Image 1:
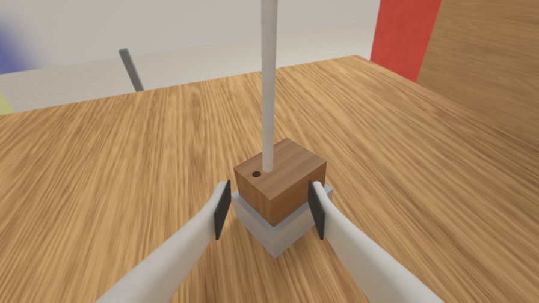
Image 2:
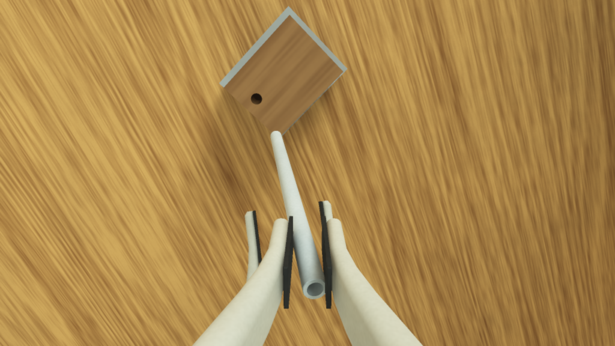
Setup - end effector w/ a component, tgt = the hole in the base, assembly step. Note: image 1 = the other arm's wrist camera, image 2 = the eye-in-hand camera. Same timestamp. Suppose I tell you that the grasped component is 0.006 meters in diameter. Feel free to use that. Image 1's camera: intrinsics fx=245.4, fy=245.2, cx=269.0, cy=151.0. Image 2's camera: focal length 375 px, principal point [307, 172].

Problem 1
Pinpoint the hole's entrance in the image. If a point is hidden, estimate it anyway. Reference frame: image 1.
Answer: [256, 174]

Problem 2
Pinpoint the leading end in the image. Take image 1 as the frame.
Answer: [267, 168]

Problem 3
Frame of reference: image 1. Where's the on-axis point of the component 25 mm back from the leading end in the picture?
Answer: [267, 135]

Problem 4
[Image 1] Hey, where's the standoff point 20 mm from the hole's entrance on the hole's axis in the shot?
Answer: [253, 152]

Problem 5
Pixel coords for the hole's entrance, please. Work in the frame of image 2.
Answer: [256, 98]

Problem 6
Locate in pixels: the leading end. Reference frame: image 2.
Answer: [275, 136]

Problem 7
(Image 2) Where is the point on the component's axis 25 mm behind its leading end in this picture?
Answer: [279, 151]

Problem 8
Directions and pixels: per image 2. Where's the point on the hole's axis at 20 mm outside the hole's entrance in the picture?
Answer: [253, 103]

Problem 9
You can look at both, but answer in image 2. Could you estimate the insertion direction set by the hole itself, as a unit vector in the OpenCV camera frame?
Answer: [-0.06, -0.32, 0.95]

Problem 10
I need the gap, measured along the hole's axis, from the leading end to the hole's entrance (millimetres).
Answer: 21 mm

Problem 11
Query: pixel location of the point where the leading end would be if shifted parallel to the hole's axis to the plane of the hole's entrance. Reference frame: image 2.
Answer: [276, 128]

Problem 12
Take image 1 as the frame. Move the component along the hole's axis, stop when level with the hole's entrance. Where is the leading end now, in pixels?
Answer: [270, 192]

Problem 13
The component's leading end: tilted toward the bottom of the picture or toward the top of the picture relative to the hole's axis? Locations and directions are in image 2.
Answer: up

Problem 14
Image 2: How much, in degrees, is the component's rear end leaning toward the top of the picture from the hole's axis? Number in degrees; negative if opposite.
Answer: -4.0

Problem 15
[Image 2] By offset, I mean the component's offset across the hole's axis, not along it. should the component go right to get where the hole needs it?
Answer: no

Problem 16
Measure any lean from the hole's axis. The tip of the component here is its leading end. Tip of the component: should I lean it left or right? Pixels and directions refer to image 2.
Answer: Right.

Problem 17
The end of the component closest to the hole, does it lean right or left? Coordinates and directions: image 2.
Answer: It leans left.

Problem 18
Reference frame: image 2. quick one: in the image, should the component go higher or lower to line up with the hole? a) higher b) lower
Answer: a

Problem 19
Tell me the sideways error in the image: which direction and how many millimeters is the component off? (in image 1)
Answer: Right, 7 mm
